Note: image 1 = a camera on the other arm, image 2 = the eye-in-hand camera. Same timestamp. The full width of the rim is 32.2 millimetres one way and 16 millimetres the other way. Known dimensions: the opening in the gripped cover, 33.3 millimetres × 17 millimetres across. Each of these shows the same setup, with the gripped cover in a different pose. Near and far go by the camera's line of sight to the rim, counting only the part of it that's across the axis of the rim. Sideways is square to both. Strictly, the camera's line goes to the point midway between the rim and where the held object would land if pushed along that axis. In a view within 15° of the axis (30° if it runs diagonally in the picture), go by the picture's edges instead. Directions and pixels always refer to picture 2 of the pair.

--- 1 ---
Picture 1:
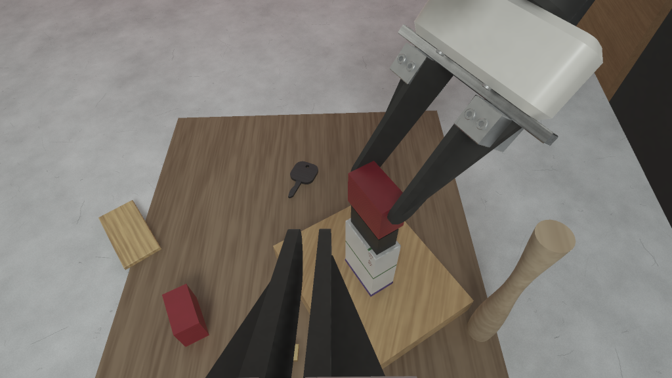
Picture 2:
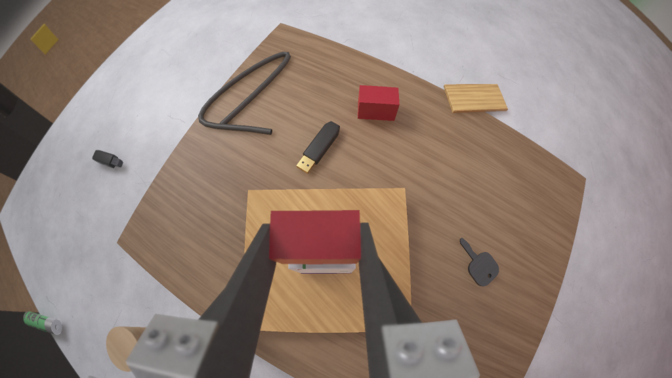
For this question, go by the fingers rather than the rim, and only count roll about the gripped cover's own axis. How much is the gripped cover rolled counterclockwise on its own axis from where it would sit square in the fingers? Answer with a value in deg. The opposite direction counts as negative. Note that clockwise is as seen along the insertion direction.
0
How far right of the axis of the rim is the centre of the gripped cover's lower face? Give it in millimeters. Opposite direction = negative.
0
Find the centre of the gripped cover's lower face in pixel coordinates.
[319, 244]
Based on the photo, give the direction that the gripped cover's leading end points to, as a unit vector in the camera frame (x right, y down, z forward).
[0.01, 0.30, 0.95]

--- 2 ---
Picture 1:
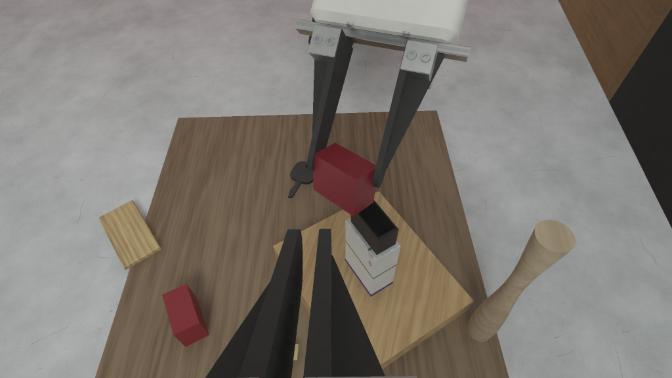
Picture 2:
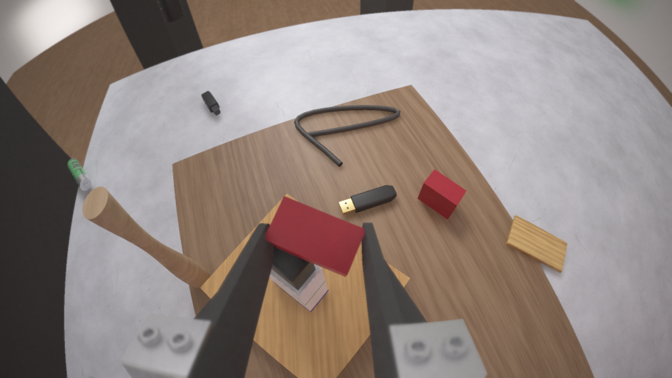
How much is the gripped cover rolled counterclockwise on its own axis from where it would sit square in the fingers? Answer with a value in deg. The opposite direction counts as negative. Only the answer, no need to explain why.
-23
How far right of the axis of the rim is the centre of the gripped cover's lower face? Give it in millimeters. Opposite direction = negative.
20
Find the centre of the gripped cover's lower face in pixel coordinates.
[319, 244]
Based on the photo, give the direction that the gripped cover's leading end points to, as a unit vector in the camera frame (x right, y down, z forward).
[0.01, 0.30, 0.95]

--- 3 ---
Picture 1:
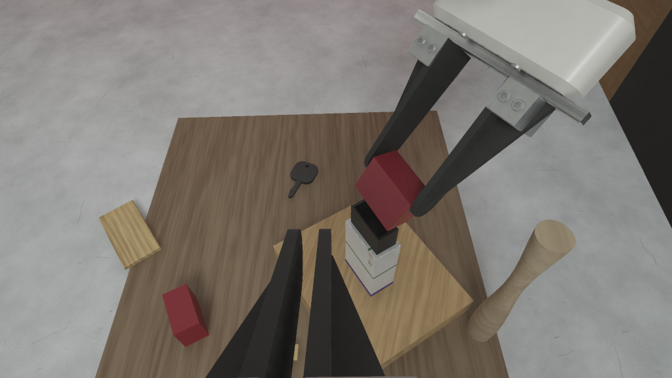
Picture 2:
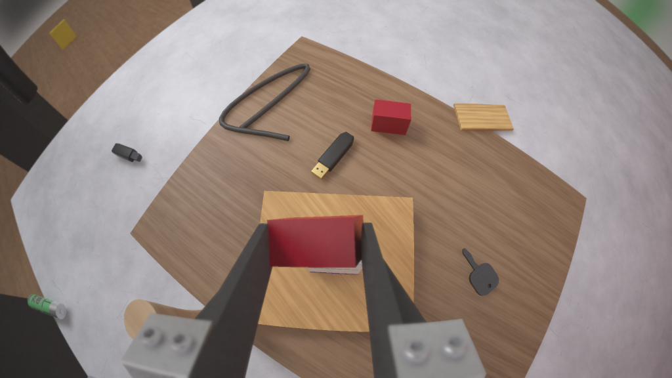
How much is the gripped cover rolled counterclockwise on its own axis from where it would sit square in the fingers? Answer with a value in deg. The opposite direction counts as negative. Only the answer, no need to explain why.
2
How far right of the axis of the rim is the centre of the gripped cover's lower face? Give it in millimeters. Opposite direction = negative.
-3
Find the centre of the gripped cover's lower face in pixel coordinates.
[327, 236]
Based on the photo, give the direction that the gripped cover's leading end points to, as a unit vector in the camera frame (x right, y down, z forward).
[0.22, 0.04, 0.98]

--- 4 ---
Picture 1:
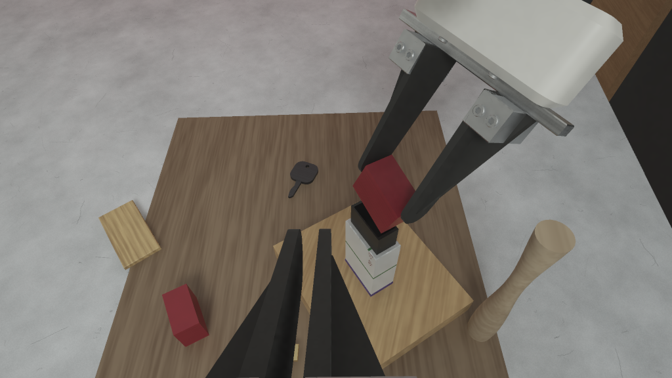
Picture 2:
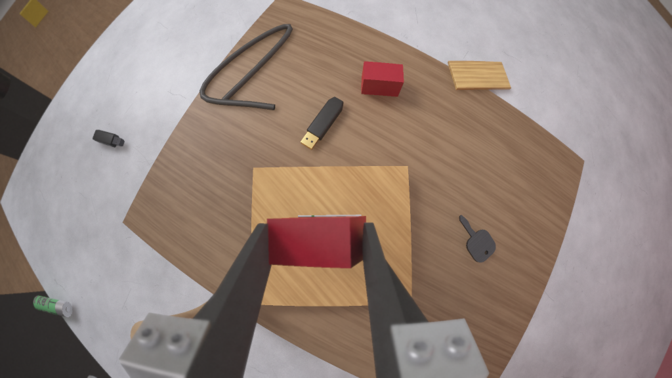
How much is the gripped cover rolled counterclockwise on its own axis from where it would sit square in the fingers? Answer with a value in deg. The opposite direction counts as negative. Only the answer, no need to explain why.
1
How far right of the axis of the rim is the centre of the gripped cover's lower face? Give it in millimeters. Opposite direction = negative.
1
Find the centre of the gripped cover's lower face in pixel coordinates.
[330, 236]
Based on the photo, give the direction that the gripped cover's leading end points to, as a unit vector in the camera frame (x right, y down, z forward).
[0.31, 0.05, 0.95]

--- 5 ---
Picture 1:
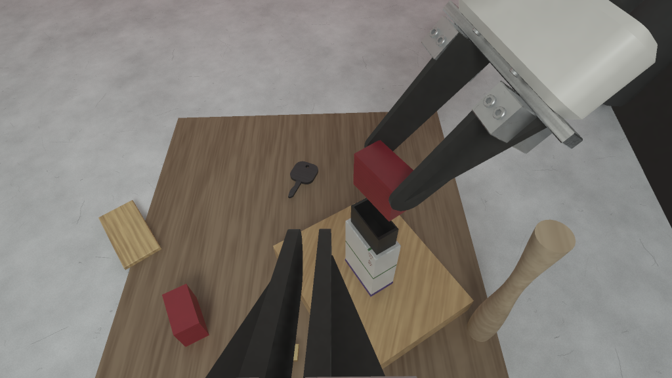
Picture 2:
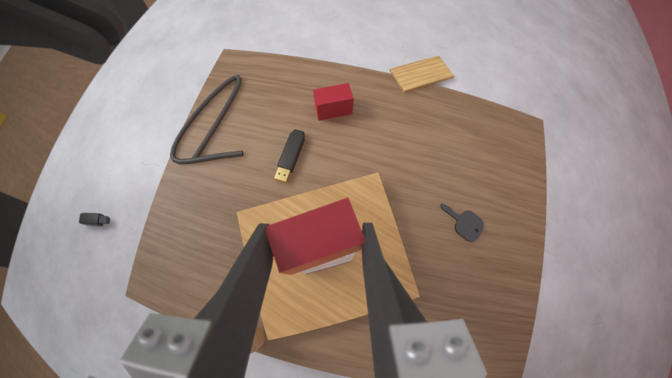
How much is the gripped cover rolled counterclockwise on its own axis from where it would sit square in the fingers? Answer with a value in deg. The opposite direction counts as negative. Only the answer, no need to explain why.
19
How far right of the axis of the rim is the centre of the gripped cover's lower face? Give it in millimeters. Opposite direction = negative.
1
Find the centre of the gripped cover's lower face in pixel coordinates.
[318, 244]
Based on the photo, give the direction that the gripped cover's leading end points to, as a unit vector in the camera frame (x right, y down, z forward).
[0.01, 0.30, 0.96]
